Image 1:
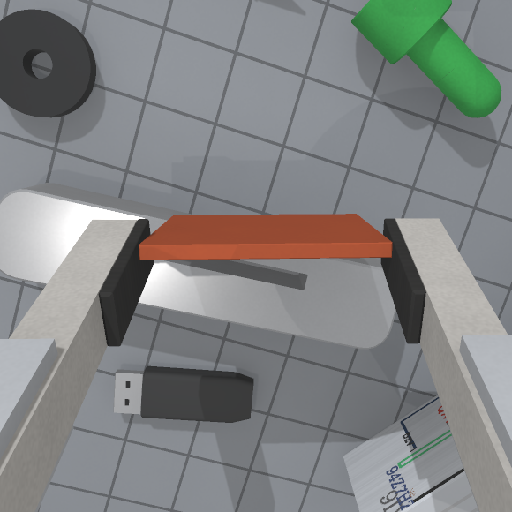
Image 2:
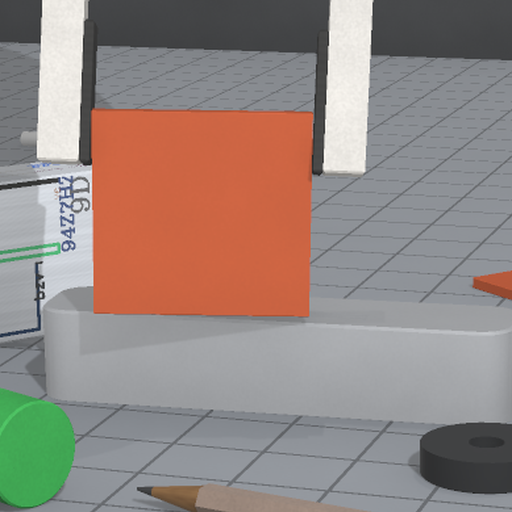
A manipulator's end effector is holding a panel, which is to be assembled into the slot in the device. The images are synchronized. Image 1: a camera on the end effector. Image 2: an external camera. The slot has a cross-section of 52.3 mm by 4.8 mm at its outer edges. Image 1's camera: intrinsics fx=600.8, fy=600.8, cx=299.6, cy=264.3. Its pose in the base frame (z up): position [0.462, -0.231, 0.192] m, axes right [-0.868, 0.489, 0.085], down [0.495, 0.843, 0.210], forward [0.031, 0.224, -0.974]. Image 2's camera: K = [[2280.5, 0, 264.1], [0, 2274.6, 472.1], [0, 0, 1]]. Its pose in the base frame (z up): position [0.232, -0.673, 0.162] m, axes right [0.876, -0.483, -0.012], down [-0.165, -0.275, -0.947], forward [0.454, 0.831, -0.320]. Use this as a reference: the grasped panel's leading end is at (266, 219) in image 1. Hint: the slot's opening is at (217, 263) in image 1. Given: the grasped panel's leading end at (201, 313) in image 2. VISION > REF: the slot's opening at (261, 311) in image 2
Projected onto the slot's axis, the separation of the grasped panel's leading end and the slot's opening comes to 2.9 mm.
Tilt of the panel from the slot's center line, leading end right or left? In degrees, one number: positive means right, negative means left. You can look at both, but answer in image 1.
1

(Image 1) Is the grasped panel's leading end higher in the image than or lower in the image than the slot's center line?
Higher

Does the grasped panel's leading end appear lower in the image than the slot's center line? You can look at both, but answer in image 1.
No

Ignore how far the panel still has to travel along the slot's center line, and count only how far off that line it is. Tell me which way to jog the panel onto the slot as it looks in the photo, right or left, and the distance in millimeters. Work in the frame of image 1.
Left, 14.0 millimeters

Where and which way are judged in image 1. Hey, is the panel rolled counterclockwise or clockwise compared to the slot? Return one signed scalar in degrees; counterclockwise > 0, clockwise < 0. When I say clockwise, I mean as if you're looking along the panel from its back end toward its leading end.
13

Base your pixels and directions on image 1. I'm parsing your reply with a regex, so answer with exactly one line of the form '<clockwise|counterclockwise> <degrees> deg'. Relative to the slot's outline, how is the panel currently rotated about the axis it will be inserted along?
counterclockwise 13 deg

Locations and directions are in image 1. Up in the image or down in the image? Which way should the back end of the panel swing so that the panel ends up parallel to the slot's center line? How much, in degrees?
0°
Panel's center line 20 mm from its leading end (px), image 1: (266, 230)
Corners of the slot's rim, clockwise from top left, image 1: (126, 235), (307, 274), (303, 290), (123, 251)
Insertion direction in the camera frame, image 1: [-0.08, -0.21, 0.97]
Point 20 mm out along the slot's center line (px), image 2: (260, 230)
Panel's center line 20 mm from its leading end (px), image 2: (201, 230)
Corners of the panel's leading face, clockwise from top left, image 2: (94, 310), (309, 313), (309, 317), (93, 314)
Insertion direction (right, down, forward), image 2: [0.01, 0.95, 0.32]
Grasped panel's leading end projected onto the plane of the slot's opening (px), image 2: (201, 325)
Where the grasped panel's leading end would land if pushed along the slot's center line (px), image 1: (265, 218)
